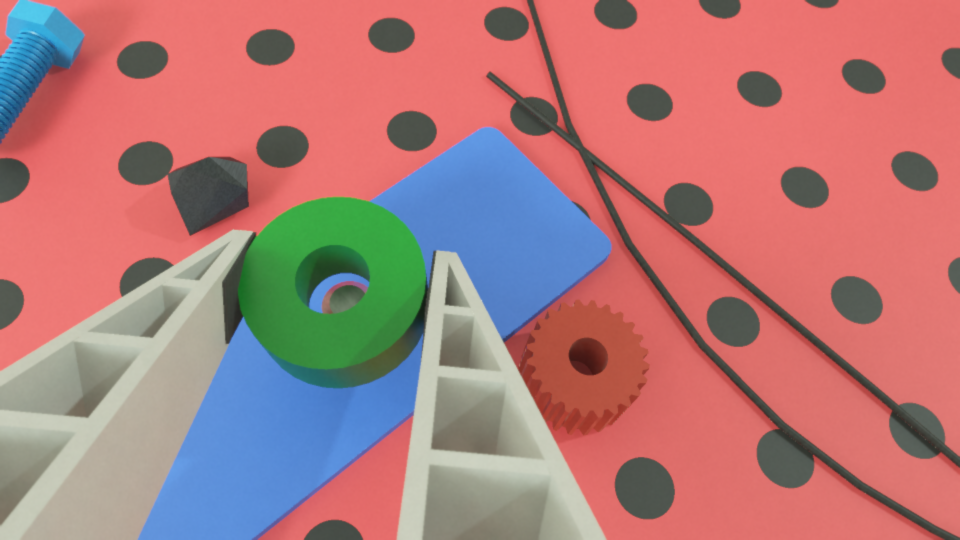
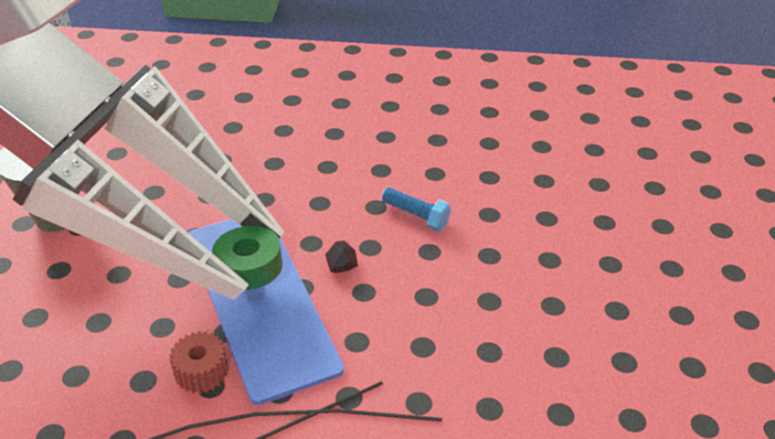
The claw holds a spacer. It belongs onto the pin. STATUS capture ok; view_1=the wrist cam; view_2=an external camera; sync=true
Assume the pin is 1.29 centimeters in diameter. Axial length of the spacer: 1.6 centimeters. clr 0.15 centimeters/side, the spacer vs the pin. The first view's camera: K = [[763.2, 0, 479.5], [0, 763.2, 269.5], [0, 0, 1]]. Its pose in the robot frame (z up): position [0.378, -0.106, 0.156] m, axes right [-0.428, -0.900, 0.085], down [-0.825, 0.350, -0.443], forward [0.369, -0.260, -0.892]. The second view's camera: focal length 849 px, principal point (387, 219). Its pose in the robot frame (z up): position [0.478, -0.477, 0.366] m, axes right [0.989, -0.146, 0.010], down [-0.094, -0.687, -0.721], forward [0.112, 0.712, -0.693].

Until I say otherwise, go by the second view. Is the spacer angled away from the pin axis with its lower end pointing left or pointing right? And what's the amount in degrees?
Right, 1 degree
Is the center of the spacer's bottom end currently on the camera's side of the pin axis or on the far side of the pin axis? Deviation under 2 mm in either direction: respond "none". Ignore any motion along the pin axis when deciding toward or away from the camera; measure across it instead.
none
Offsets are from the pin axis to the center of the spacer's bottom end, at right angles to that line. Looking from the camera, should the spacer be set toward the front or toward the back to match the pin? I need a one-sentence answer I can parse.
It should be set toward the front.
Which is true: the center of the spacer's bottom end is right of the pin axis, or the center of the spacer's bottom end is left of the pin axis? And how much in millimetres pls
Left, 1.0 mm
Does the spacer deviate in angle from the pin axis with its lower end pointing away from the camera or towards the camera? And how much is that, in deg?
Towards, 5 degrees
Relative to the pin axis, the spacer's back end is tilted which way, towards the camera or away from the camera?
Away
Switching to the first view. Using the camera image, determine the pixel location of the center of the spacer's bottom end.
(343, 304)
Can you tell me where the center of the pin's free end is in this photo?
(348, 301)
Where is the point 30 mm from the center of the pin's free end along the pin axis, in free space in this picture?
(338, 241)
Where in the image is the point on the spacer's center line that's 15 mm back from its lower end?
(333, 280)
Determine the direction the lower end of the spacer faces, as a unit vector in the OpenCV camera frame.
[-0.01, 0.39, 0.92]
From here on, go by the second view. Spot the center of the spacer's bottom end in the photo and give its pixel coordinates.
(249, 267)
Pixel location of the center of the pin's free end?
(251, 271)
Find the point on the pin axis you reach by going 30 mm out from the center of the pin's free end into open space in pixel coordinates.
(246, 235)
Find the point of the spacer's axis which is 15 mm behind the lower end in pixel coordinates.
(246, 248)
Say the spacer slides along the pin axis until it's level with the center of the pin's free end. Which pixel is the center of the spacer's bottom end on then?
(249, 269)
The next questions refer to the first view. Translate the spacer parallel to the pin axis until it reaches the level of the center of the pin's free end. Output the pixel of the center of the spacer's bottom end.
(344, 308)
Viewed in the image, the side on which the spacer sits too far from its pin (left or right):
Left
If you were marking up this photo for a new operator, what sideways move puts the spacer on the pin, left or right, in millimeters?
Right, 1.2 mm
